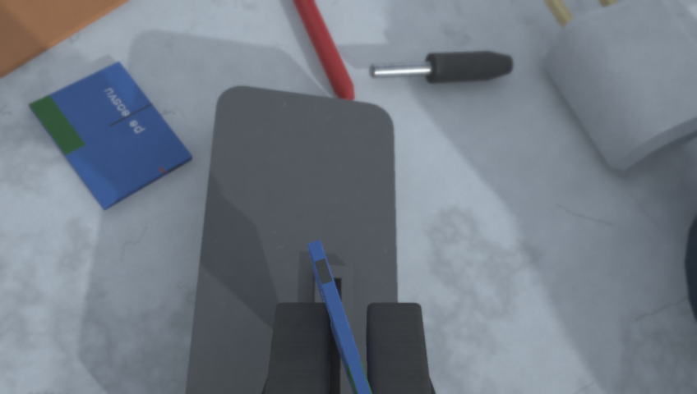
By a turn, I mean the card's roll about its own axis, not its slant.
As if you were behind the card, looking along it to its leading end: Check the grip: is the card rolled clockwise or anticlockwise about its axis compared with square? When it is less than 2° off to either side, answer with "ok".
Anticlockwise
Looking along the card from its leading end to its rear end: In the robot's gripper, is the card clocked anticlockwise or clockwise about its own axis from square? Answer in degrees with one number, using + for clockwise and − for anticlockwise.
19
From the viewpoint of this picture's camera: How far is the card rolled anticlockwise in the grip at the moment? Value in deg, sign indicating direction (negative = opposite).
19
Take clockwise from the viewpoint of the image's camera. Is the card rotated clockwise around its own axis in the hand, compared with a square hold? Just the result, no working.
No
